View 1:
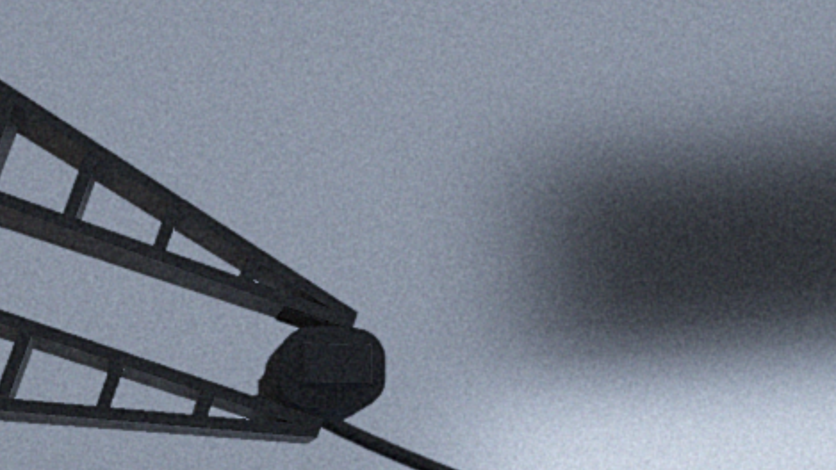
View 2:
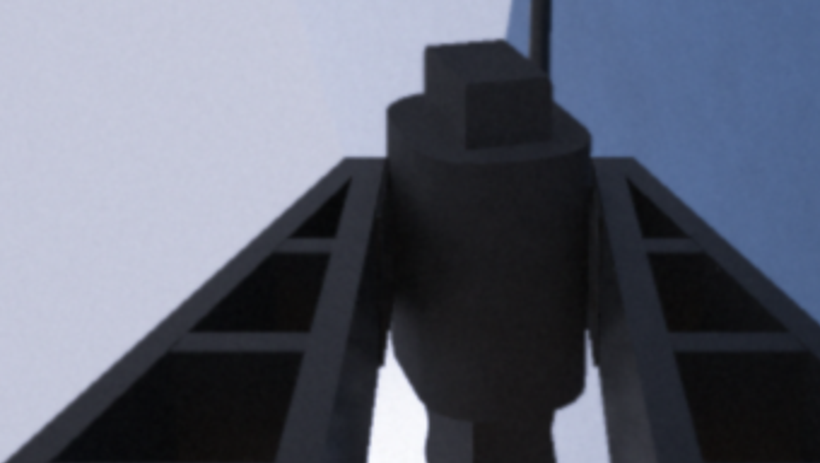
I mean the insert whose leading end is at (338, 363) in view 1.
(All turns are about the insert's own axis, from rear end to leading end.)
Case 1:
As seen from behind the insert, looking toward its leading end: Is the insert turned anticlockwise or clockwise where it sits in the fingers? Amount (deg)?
18° clockwise
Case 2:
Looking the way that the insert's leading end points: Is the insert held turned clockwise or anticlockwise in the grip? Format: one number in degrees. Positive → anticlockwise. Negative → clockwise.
-18
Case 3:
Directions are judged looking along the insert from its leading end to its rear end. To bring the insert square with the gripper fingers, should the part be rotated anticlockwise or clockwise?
Clockwise
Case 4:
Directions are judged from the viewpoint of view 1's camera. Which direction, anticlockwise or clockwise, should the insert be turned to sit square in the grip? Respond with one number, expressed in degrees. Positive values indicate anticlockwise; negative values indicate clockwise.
-18
